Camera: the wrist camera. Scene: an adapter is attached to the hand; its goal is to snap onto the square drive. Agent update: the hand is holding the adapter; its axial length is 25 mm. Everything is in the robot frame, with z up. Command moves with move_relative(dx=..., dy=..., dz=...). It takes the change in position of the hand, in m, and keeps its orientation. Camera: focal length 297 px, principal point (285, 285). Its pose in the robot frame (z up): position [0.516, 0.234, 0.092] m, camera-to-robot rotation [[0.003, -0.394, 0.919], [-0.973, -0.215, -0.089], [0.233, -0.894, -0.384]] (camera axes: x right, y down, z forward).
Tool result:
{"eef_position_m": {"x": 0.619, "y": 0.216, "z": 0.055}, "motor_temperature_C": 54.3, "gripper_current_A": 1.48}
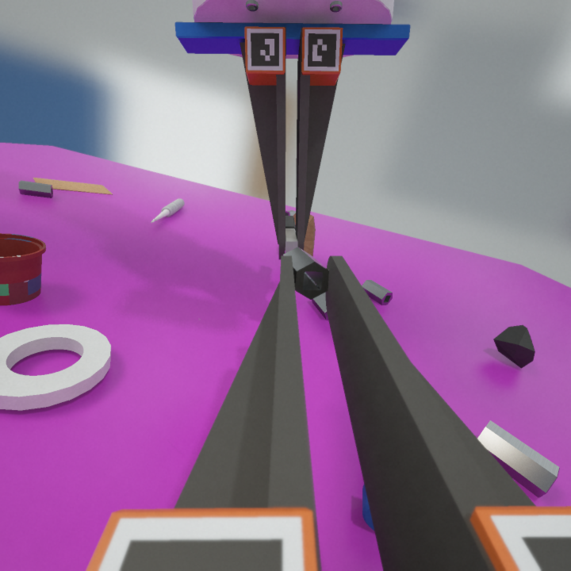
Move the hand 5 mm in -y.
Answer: move_relative(dx=0.000, dy=-0.005, dz=0.000)
